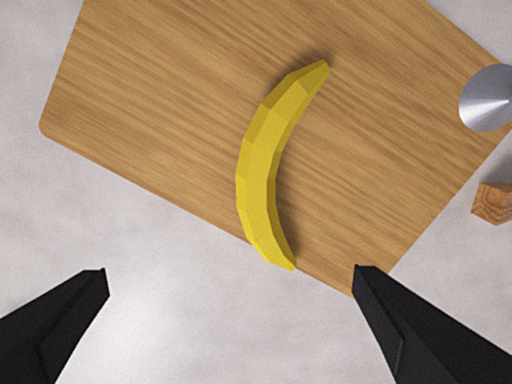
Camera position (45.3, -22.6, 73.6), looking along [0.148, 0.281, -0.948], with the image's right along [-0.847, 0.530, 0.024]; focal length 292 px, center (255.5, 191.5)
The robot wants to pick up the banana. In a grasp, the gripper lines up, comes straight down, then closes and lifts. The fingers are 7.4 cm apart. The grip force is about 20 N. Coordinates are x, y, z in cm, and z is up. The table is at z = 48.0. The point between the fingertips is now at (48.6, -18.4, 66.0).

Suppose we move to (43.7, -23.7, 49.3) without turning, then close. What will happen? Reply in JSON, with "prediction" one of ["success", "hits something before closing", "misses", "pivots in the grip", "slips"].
{"prediction": "hits something before closing"}

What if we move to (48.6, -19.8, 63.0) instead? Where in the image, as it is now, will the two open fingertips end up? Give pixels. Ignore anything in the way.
(119, 206) and (309, 204)
